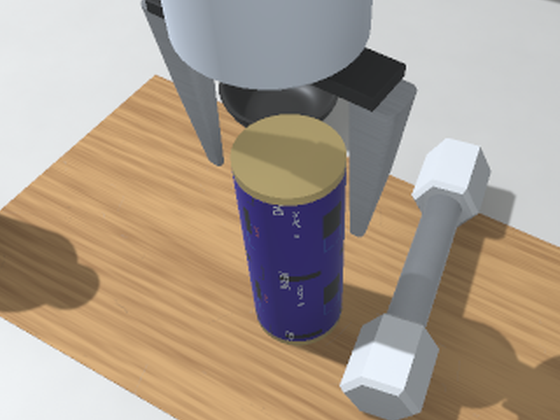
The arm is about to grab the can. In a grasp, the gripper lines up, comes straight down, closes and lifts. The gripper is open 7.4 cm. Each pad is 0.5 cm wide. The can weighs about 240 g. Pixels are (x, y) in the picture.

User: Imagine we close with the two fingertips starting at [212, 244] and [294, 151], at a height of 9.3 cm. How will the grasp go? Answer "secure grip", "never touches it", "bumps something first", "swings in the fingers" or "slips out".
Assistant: slips out
